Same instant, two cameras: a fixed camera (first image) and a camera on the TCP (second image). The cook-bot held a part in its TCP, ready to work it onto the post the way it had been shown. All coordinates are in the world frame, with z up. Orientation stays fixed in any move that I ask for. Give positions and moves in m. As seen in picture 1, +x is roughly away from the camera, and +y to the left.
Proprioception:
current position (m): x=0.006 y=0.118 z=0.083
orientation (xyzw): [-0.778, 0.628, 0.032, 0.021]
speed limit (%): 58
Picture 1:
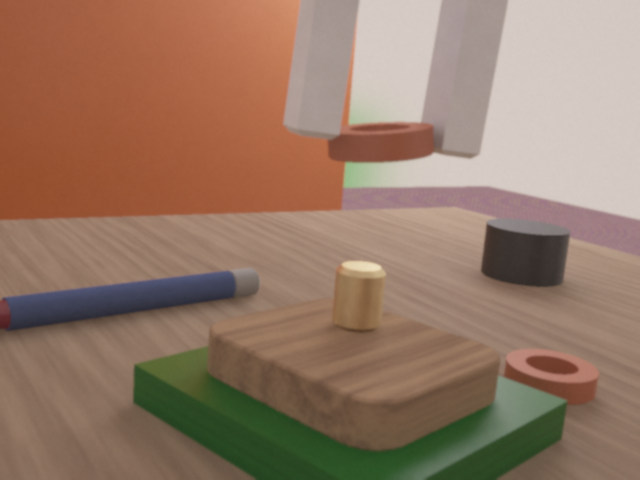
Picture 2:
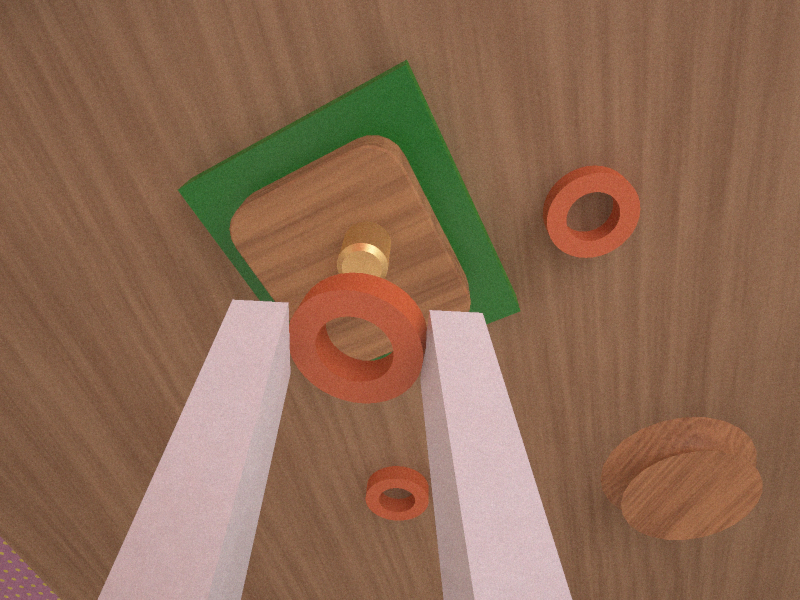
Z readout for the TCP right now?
0.083
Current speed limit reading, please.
58%
